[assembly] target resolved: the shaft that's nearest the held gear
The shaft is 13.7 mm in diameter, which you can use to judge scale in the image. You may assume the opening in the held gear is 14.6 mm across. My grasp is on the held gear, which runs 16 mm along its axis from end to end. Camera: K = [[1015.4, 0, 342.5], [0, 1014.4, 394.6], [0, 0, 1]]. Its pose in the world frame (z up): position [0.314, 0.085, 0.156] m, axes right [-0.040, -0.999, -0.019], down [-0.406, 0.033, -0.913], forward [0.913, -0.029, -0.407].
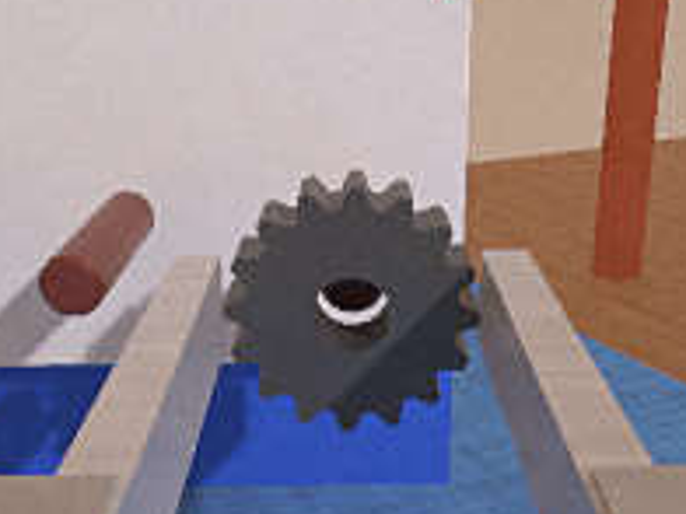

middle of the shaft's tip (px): (352, 283)
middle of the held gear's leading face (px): (352, 289)
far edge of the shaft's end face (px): (352, 309)
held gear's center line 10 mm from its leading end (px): (351, 305)
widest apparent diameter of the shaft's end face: 54 px
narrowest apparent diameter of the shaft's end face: 51 px
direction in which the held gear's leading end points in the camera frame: [0.01, -0.40, 0.91]
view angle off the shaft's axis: 18 deg
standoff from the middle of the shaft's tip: 0.5 cm
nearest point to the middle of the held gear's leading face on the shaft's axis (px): (352, 291)
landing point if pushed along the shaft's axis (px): (352, 281)
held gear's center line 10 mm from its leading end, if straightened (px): (352, 305)
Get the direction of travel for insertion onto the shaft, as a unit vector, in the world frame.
[1.00, -0.05, 0.00]
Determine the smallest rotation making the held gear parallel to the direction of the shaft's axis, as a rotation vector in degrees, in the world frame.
[0, 0, 0]
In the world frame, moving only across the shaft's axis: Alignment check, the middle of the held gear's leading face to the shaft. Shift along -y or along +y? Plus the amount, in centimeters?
0.0 cm
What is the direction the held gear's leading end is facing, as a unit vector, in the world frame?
[1.00, -0.05, 0.00]
